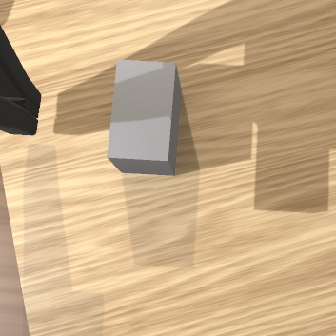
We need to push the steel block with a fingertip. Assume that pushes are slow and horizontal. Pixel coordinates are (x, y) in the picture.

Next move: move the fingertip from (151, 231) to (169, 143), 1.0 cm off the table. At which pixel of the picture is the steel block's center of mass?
(147, 120)

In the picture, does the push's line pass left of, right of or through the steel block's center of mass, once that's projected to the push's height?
Right of it

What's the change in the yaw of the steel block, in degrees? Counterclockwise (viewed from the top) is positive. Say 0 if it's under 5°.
18
